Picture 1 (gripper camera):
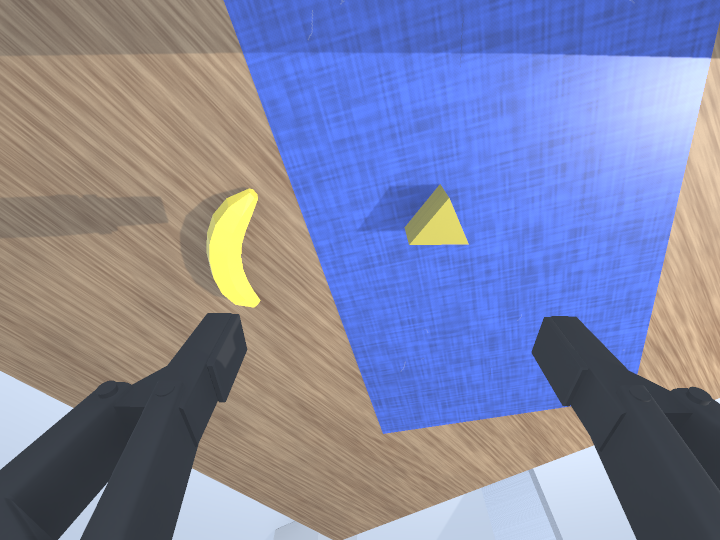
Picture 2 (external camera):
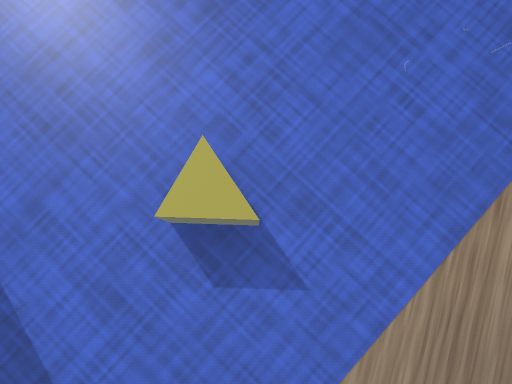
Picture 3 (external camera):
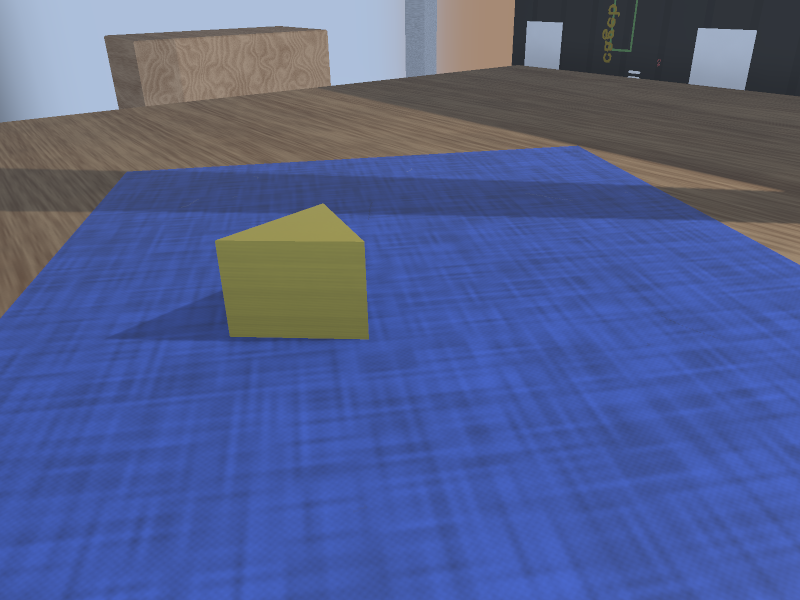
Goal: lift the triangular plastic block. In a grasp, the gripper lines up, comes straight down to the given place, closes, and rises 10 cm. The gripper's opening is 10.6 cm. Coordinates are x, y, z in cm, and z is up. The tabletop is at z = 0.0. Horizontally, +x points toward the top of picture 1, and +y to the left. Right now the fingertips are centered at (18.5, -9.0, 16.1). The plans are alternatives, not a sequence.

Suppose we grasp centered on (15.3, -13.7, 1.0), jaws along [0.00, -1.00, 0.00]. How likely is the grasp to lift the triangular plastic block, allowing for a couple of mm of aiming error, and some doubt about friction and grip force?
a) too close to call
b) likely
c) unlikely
b

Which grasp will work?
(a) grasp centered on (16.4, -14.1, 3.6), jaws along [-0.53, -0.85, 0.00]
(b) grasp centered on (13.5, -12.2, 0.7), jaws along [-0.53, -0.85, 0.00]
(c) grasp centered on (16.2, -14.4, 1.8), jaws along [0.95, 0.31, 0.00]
(c)

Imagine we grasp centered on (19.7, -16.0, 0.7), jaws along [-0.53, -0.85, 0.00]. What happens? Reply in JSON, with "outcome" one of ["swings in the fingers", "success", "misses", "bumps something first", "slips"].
{"outcome": "misses"}

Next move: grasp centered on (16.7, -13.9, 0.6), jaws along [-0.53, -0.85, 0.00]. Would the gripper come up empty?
No

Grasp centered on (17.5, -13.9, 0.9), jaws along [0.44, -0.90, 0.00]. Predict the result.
It's held firmly, and lifts cleanly.

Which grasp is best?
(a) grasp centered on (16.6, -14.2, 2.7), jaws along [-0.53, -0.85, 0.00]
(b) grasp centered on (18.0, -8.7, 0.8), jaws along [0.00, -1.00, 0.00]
(a)
